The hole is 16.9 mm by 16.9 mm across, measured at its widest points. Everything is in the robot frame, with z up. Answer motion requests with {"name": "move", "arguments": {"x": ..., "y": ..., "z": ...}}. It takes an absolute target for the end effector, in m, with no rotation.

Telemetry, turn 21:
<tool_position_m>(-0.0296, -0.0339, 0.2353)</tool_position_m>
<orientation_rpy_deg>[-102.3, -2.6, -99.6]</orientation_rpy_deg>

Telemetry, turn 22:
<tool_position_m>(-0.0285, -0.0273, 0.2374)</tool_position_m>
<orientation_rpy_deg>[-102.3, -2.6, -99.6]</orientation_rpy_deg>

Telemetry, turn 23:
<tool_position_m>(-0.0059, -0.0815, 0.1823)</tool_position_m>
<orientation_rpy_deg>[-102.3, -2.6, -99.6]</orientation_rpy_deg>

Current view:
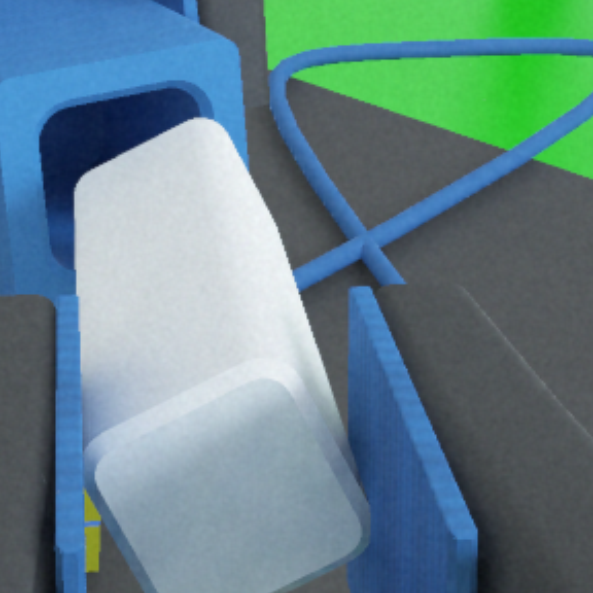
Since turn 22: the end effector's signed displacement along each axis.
(0.0226, -0.0542, -0.0551)
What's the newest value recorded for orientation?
[-102.3, -2.6, -99.6]
